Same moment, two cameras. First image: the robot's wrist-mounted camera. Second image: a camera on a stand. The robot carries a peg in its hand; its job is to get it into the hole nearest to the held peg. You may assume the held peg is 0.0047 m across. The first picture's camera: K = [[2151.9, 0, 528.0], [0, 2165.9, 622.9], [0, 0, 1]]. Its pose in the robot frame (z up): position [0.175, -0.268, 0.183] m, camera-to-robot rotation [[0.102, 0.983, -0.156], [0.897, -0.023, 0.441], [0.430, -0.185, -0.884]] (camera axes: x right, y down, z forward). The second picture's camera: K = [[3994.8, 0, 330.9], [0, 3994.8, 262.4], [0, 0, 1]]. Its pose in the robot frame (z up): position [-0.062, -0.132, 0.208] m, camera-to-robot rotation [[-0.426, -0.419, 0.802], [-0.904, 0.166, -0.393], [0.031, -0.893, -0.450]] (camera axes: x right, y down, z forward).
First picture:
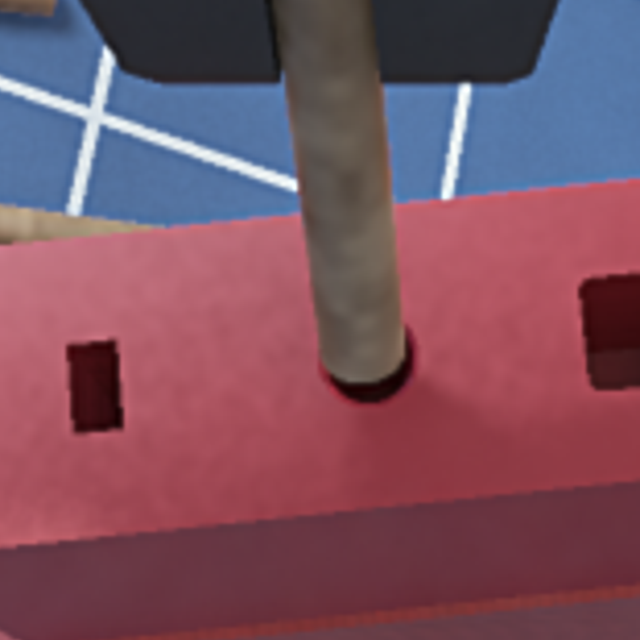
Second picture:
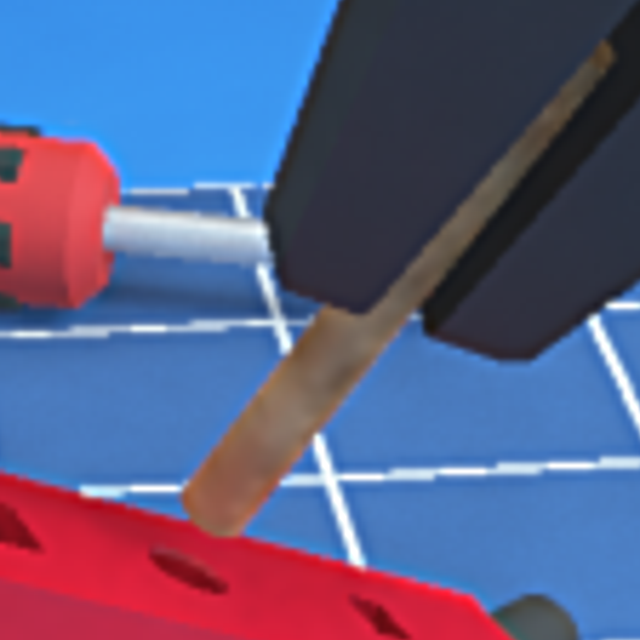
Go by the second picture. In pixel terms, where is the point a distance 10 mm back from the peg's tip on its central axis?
(291, 408)

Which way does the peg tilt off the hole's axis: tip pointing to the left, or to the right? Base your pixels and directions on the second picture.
left

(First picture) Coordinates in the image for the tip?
(362, 348)

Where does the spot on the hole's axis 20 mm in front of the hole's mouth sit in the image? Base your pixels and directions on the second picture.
(322, 300)

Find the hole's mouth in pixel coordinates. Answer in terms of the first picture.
(368, 358)

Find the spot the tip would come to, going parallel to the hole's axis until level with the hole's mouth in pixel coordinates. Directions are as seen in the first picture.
(369, 369)

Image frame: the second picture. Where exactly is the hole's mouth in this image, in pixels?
(188, 569)

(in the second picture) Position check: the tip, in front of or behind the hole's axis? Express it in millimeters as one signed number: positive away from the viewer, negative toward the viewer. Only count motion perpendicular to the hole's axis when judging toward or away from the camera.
0.5

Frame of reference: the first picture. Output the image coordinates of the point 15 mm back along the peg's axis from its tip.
(341, 158)

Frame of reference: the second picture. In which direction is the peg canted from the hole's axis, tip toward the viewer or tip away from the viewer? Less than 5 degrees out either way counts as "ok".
away

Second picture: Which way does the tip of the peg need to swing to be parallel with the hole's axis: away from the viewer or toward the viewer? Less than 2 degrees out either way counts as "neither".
toward

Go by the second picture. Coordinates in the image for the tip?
(212, 509)

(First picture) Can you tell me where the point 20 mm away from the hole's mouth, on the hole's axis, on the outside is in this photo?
(330, 241)

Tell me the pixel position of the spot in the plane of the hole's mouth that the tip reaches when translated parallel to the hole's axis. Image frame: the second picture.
(184, 565)
